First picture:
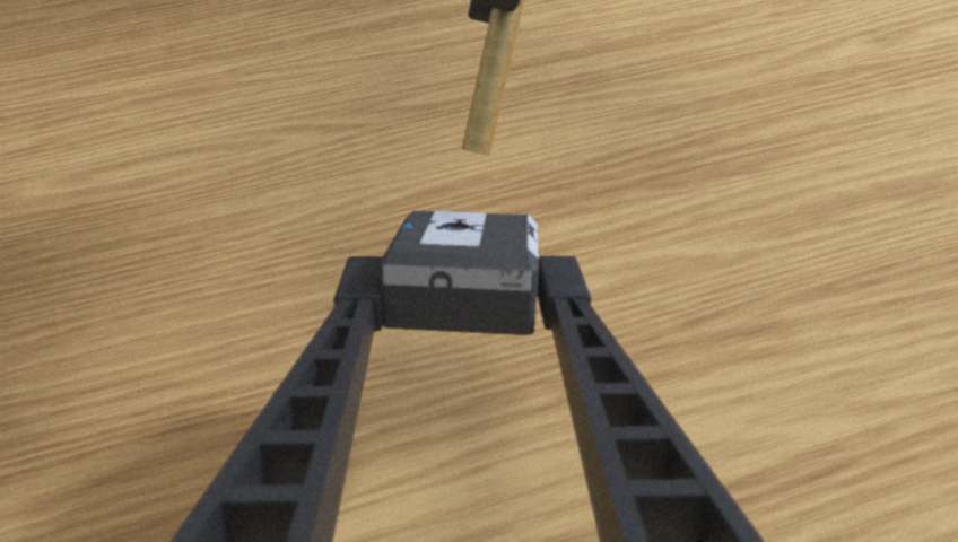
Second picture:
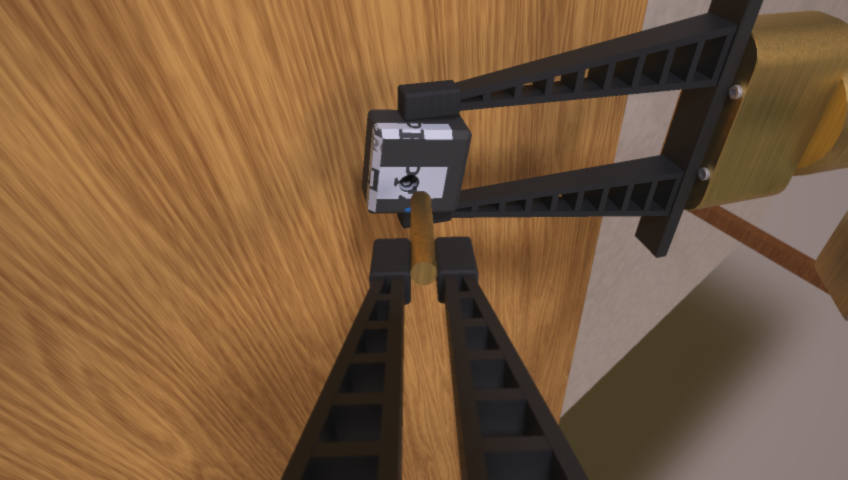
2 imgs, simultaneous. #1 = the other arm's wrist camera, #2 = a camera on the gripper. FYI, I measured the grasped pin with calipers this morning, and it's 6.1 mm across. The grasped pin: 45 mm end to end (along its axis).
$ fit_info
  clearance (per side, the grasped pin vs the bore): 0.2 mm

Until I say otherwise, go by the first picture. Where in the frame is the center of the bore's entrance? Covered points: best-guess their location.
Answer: (454, 225)

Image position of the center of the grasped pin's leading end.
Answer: (475, 152)

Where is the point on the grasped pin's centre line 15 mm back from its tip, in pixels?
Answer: (491, 80)

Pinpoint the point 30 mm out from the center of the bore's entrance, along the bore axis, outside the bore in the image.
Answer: (454, 83)

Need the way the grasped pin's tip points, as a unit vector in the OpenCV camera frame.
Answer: [-0.22, 0.96, 0.16]

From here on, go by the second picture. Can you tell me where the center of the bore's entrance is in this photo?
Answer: (409, 184)

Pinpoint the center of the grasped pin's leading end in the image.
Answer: (420, 200)

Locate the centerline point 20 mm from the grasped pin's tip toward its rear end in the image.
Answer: (421, 228)

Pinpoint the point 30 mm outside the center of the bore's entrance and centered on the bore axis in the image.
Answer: (431, 240)

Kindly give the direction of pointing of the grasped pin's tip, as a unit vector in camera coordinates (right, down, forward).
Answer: [-0.02, -0.43, 0.90]

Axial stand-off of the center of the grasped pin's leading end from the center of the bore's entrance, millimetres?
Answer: 16.1 mm

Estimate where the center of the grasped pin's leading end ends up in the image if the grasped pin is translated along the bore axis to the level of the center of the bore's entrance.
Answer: (409, 172)

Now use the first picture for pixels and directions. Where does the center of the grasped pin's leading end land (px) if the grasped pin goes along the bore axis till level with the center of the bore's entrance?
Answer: (474, 225)

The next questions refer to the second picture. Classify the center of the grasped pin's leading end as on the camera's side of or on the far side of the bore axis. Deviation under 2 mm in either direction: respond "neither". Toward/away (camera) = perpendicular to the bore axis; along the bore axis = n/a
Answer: camera's side

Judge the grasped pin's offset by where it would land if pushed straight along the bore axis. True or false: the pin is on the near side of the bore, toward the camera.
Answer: True

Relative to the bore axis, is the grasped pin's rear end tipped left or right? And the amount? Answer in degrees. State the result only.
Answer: 7.4° left

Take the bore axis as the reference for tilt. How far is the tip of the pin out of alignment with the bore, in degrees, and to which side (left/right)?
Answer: 7.4 degrees, right

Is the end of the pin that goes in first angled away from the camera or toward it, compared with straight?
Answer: away
